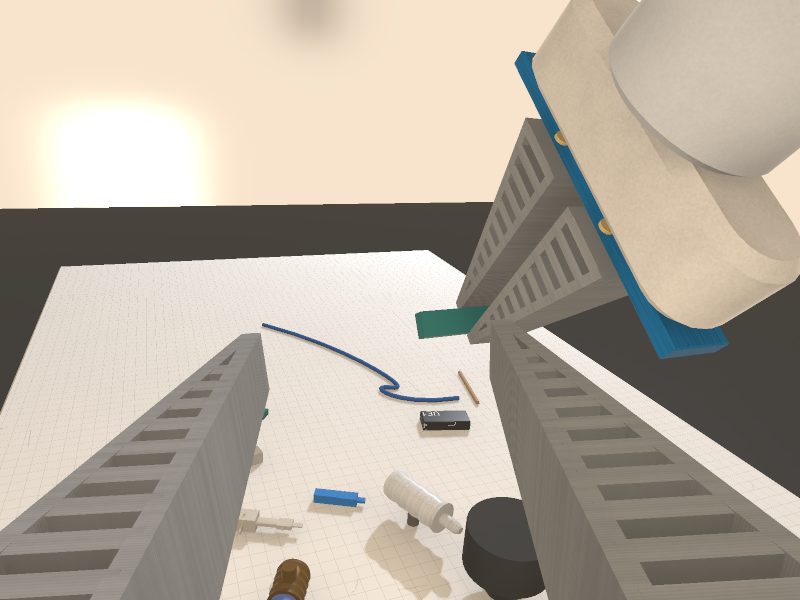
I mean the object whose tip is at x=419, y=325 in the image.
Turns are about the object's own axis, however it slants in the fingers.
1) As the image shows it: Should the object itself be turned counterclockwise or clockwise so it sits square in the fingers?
Counterclockwise

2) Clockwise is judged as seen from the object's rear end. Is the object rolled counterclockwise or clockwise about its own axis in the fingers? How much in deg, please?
Counterclockwise, 18 deg
